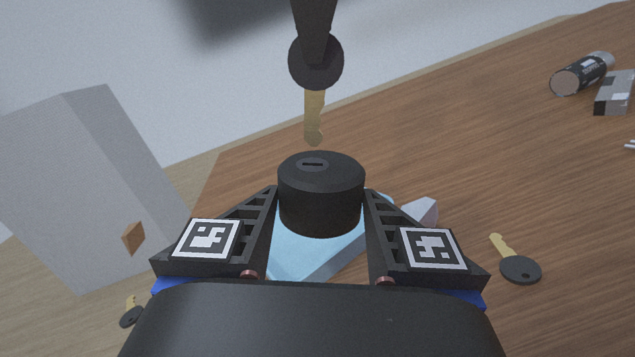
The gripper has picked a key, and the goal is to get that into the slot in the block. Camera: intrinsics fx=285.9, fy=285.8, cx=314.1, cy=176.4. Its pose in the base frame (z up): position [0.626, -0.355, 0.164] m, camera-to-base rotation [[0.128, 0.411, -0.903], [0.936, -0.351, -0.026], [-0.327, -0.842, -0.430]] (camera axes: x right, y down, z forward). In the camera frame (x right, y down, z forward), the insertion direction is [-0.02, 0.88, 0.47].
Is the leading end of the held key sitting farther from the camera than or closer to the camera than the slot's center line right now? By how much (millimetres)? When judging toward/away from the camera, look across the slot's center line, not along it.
farther, 1.6 mm
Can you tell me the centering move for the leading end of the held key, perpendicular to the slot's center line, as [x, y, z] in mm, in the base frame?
[1.5, -0.6, 0.1]
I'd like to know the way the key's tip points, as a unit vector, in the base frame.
[-0.07, -0.34, -0.94]
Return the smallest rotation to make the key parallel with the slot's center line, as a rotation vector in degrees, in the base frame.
[0, 0, 0]
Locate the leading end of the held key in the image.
(313, 145)
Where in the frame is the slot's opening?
(312, 164)
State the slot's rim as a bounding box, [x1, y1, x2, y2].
[302, 162, 322, 166]
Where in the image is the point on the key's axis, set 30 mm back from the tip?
(315, 70)
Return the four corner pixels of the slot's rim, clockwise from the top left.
(302, 162), (322, 163), (322, 166), (302, 165)
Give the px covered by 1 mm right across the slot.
2.3
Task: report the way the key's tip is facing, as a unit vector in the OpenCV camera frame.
[-0.02, 0.88, 0.47]
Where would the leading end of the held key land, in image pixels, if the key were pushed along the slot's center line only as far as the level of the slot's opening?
(313, 162)
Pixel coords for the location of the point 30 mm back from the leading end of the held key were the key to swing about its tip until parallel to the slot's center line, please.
(315, 70)
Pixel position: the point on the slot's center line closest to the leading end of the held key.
(312, 147)
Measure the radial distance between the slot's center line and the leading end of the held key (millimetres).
1.7 mm
